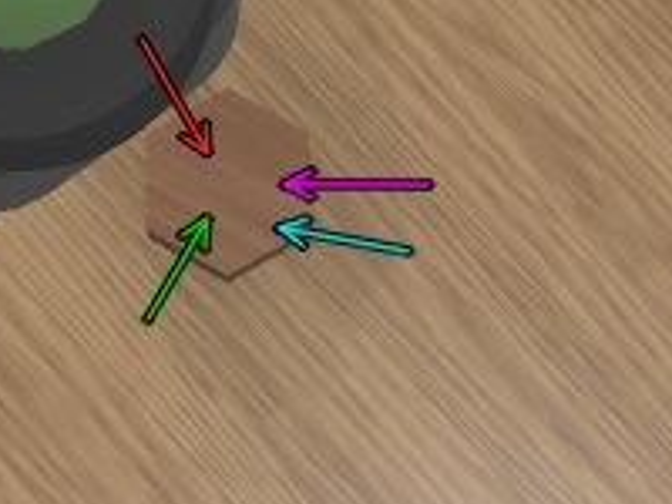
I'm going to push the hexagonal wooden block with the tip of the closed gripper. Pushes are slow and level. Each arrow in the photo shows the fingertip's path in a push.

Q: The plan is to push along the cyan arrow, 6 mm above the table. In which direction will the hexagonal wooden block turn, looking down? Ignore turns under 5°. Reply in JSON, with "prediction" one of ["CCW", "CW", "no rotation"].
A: {"prediction": "CW"}
